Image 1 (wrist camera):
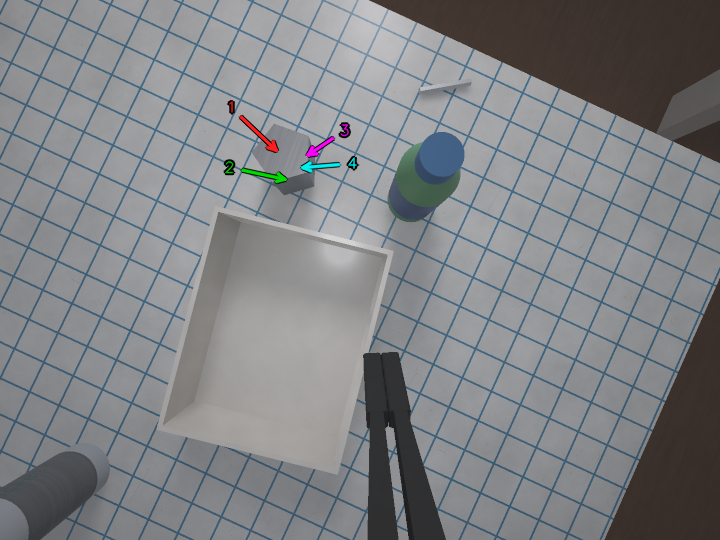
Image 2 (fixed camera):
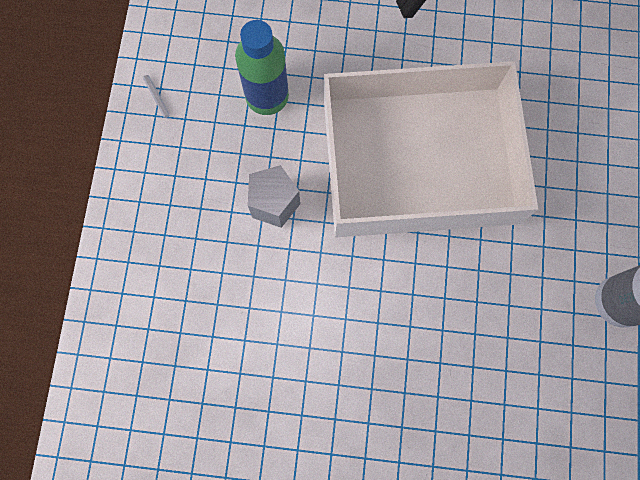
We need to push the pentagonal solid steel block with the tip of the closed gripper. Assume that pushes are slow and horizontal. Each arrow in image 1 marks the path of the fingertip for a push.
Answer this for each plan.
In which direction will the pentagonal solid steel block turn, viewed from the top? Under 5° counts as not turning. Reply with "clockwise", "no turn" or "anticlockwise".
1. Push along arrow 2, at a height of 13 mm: anticlockwise
